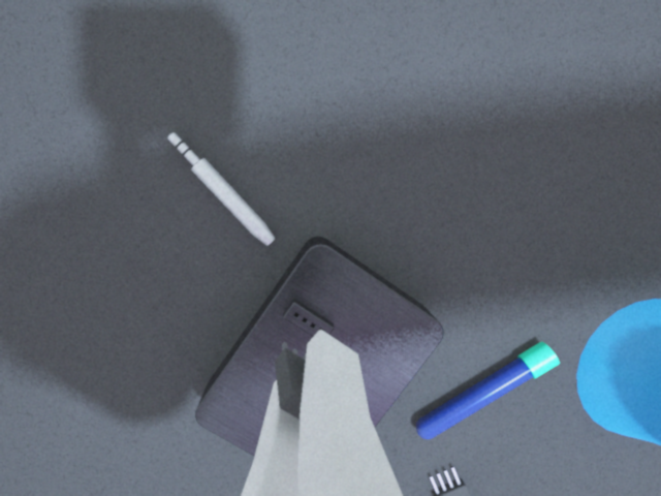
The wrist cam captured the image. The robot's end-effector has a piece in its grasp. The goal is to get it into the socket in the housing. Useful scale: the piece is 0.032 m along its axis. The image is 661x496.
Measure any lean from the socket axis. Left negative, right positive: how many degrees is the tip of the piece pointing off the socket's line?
-6°

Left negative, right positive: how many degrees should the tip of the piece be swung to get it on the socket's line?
6°

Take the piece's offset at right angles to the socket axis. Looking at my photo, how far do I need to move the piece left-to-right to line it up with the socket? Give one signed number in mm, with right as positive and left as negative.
+3 mm

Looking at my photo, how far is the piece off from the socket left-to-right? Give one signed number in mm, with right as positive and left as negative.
-3 mm

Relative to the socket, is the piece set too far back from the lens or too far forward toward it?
Too far forward toward the lens, 2 mm.
